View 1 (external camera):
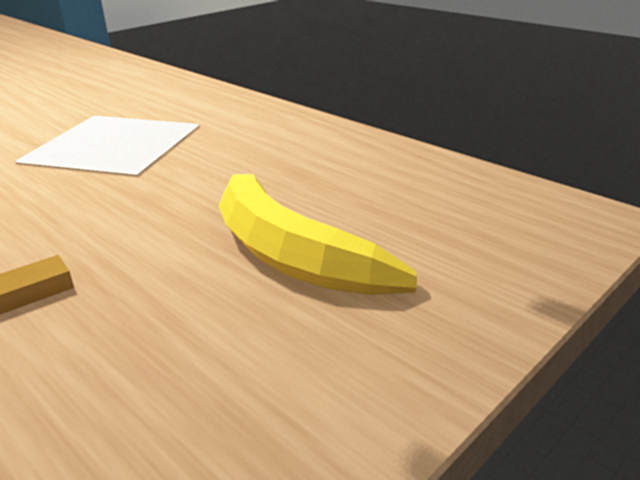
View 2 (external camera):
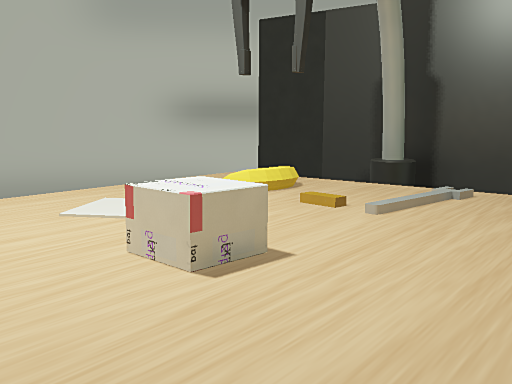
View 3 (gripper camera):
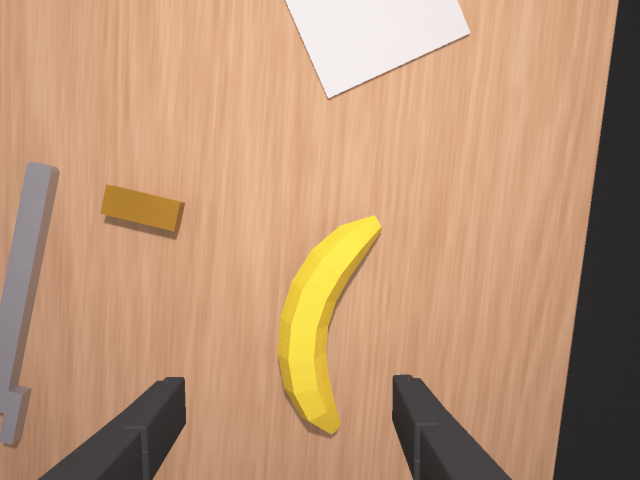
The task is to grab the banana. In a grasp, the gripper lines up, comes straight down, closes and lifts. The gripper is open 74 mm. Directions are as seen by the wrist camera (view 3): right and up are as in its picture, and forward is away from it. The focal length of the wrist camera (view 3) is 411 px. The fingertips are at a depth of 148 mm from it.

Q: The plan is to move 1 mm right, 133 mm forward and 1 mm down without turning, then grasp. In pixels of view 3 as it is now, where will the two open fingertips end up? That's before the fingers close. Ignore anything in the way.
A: (251, 325) and (359, 324)

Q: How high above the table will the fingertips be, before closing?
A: 28 mm

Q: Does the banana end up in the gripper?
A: No.

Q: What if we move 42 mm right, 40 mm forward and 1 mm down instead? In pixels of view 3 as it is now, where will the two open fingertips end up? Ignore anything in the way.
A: (305, 368) and (467, 367)

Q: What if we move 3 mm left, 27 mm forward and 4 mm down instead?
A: (199, 385) and (374, 383)
